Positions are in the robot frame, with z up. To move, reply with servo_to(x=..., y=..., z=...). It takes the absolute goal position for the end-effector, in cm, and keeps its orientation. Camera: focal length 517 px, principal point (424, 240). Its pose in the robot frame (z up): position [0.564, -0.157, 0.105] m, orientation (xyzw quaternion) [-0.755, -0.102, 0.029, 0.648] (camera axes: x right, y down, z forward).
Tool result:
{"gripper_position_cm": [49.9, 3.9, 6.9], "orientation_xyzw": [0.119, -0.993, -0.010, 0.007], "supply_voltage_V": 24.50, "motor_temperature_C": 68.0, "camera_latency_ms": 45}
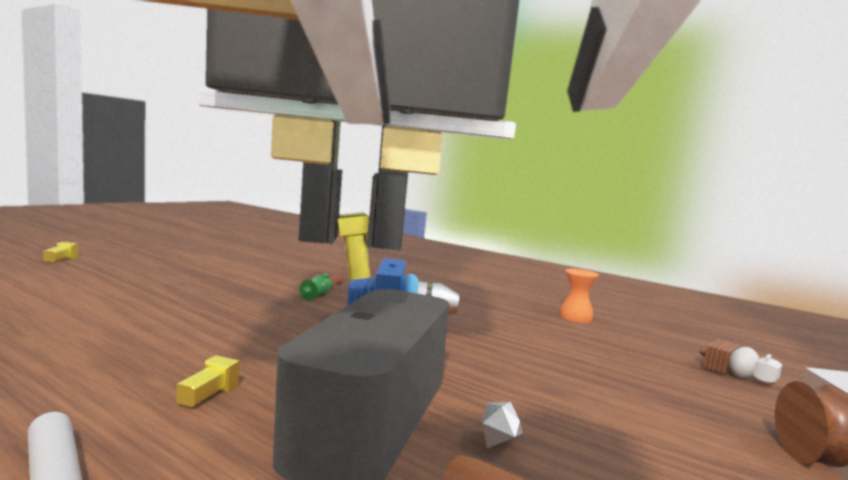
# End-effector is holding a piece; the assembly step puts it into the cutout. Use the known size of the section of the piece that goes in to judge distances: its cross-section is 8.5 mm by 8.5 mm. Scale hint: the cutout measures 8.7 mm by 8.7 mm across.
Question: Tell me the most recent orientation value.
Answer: [0.119, -0.993, -0.010, 0.007]

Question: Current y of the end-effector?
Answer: 3.9
